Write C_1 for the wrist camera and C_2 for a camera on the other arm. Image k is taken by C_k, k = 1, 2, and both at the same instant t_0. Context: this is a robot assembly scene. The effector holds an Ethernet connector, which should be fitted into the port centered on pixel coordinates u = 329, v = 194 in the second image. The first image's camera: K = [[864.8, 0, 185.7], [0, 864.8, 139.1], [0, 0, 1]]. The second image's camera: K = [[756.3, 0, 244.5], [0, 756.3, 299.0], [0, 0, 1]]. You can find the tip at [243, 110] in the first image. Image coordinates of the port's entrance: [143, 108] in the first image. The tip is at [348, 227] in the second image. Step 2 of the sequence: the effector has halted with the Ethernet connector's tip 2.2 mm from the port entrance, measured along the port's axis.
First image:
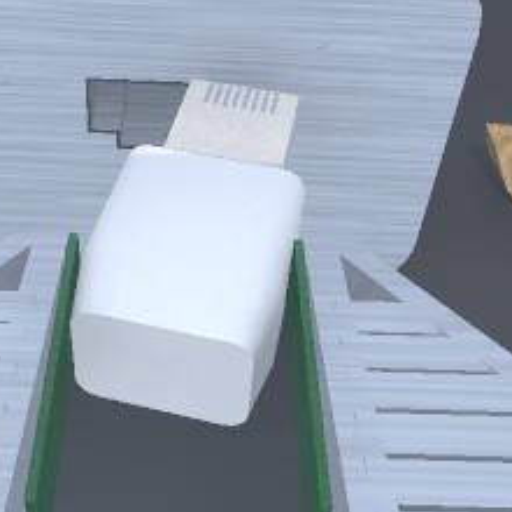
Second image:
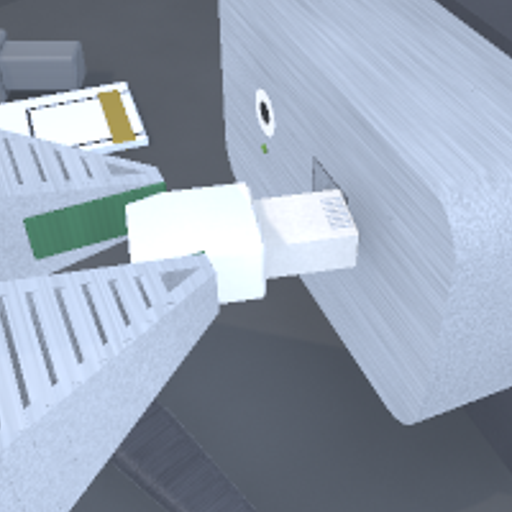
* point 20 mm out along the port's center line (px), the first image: [130, 238]
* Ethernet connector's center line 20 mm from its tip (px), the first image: [202, 239]
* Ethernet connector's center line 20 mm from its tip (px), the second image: [225, 243]
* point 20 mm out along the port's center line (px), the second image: [221, 225]
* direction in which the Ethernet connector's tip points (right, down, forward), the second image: [0.99, -0.14, 0.10]
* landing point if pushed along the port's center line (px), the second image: [360, 223]
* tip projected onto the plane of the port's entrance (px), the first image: [243, 98]

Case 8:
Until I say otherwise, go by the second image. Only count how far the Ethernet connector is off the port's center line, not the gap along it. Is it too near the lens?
Yes

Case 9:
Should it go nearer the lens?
No

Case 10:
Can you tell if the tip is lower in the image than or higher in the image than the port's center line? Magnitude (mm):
6 mm lower

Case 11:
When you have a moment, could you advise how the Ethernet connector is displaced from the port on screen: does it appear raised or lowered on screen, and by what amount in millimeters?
Lowered, 6 mm

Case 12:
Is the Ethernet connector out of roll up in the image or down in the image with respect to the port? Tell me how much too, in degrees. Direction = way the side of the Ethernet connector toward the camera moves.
1 degree up

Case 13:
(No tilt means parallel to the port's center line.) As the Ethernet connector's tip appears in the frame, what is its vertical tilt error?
Tip tilted down

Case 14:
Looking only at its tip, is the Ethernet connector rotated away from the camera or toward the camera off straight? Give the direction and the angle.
Toward the camera, 9°

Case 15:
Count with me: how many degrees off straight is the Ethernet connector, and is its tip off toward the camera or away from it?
9 degrees, toward the camera.

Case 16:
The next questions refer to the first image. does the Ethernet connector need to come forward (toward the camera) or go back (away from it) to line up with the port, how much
back, 2 mm
